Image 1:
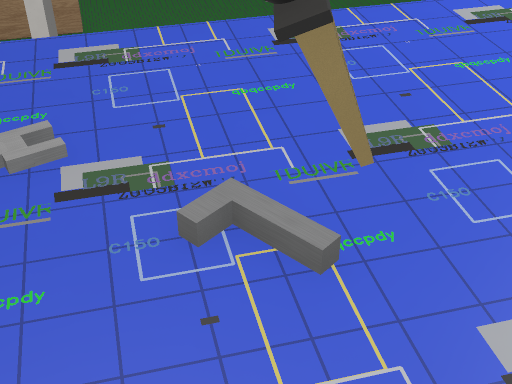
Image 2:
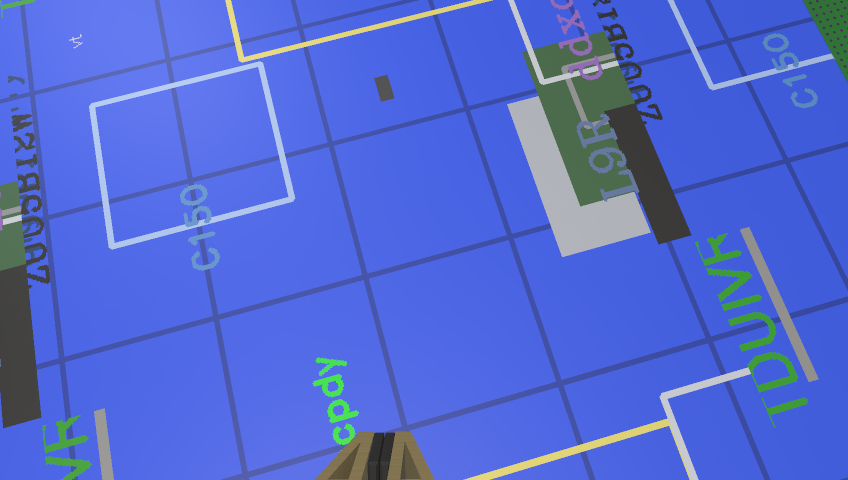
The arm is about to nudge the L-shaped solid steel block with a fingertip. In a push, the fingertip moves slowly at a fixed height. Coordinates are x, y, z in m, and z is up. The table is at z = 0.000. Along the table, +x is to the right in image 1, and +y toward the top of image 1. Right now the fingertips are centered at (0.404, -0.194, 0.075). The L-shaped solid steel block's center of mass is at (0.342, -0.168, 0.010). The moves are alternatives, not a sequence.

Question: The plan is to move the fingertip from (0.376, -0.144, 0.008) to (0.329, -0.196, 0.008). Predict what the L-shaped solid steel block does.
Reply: It slides, and turns clockwise by about 50° (seen from above).

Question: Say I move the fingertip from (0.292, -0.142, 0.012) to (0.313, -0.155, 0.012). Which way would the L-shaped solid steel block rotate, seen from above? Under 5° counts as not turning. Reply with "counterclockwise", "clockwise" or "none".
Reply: none

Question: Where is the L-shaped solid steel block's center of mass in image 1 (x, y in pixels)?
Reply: (255, 221)

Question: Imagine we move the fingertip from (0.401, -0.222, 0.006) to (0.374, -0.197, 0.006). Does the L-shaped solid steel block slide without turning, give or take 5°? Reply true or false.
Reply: true

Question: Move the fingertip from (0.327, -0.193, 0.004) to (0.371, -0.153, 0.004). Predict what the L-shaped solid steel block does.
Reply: It slides, and turns counterclockwise by about 20° (seen from above).

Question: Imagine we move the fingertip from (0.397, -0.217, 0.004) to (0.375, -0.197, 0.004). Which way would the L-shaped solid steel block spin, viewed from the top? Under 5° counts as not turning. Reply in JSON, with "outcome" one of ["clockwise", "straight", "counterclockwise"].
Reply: {"outcome": "straight"}
